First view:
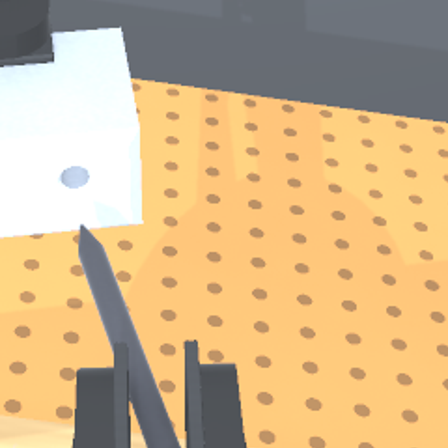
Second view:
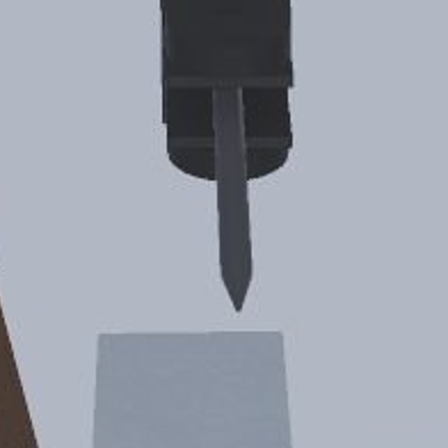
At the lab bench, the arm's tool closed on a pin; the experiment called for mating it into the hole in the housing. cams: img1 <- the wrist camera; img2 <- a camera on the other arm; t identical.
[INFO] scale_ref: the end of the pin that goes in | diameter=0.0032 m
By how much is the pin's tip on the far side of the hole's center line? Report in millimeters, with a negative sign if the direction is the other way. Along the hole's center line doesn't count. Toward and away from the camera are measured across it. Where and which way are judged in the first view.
-3

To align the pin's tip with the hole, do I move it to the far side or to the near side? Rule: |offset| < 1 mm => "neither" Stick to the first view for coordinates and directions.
Far side

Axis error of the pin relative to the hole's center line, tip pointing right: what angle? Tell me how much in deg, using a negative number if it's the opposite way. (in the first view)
-9

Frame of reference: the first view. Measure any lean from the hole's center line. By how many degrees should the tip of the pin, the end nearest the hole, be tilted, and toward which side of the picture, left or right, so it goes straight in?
9° to the right

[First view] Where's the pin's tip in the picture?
(81, 225)

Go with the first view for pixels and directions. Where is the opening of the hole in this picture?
(75, 179)

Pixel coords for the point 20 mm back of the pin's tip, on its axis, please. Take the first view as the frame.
(125, 345)

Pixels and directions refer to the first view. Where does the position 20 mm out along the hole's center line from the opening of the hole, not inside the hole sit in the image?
(88, 290)

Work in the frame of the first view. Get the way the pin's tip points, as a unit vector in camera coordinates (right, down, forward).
[-0.29, -0.55, 0.78]

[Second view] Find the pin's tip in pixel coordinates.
(238, 310)

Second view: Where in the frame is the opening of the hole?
(211, 393)

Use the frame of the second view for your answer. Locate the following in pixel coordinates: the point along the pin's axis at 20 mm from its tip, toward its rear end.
(231, 167)

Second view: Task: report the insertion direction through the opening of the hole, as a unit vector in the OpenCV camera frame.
[0.03, 0.56, -0.83]

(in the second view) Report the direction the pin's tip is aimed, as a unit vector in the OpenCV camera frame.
[0.04, 0.68, -0.73]

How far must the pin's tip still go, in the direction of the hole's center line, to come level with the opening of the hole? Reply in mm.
12 mm

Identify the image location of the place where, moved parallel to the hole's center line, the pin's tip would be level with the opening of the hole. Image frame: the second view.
(242, 393)

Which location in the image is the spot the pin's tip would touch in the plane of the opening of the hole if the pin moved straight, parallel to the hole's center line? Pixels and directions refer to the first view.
(73, 162)

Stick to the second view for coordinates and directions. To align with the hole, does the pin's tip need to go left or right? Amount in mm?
3 mm left
